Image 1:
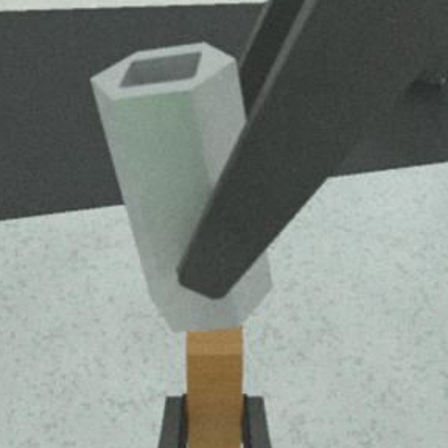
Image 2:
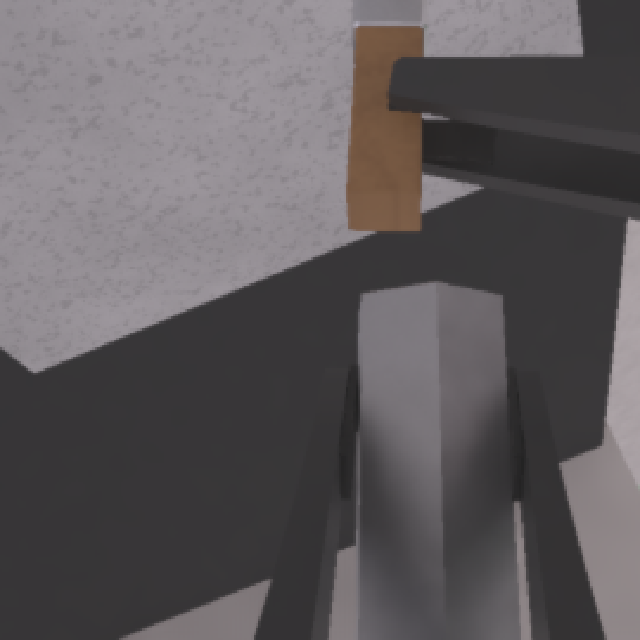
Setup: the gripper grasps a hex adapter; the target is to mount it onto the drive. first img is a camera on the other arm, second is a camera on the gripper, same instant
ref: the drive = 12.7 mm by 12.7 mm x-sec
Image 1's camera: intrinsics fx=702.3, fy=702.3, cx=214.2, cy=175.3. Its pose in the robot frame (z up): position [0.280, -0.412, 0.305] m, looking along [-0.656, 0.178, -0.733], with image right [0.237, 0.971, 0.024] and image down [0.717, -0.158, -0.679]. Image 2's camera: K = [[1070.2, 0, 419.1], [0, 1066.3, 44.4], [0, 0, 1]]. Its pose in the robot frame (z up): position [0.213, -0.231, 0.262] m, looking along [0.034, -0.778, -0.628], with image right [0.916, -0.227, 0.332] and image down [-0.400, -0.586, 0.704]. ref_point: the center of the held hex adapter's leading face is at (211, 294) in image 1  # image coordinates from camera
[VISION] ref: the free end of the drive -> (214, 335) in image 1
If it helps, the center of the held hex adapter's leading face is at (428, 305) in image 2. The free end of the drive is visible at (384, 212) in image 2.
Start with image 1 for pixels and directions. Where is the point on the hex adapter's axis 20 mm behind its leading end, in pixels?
(193, 212)
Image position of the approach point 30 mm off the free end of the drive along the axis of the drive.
(214, 220)
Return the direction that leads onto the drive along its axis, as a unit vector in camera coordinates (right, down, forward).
[0.00, 0.89, 0.46]
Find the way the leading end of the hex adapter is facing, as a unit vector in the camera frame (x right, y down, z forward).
[0.17, 0.86, 0.48]
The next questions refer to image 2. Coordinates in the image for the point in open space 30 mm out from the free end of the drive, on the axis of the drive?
(378, 379)
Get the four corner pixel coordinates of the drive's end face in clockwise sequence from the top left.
(345, 192), (421, 192), (420, 231), (349, 230)
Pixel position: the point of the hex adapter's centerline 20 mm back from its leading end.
(431, 434)
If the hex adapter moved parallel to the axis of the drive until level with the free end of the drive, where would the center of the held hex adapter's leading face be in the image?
(428, 214)
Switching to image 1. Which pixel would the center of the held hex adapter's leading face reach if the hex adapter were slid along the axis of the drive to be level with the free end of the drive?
(211, 358)
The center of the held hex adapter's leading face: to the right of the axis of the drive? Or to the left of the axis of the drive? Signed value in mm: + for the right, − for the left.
-0.7
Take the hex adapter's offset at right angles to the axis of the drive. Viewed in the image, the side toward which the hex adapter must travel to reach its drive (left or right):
Right
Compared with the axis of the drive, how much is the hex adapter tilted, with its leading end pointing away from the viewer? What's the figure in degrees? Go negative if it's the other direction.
1.5
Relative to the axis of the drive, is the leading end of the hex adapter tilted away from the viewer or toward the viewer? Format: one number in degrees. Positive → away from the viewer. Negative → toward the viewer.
1.5
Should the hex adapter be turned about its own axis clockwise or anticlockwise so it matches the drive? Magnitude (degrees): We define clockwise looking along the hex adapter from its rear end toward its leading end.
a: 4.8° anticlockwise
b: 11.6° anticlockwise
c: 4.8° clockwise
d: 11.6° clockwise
a
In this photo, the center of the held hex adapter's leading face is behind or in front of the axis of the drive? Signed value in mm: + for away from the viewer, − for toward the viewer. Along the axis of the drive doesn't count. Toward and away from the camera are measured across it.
-7.7
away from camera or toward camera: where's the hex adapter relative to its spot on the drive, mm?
toward camera, 7.7 mm
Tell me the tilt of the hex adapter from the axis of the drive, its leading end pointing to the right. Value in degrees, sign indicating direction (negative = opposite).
9.8
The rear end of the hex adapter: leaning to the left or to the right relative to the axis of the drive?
left
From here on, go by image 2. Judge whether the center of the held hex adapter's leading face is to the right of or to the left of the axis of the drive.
right
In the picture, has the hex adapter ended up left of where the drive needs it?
No
